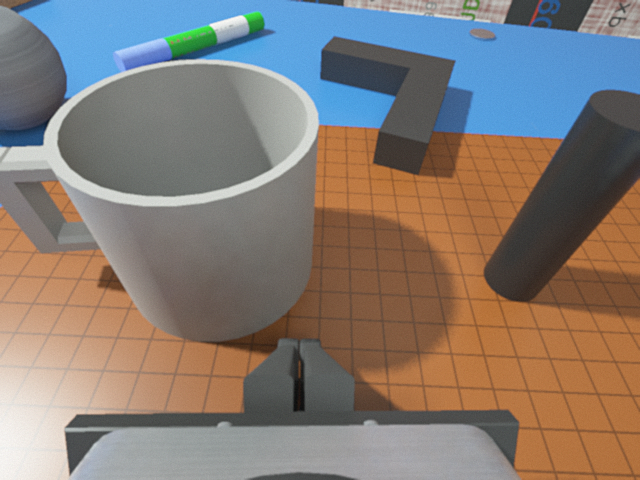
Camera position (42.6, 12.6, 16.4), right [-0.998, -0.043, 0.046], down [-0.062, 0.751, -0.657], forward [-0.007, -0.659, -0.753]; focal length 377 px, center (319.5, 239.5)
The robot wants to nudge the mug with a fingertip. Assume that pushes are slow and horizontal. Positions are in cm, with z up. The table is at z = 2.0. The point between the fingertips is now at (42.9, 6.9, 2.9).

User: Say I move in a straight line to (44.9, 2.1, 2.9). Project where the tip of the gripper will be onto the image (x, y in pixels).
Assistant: (264, 259)

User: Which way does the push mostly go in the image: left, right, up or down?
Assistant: up

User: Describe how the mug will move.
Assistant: It slides, and turns counterclockwise by about 20° (seen from above).

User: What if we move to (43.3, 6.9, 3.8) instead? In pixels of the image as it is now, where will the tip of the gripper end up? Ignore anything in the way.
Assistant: (290, 353)

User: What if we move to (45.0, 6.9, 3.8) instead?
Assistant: (241, 349)

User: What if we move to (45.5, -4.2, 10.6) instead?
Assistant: (259, 20)
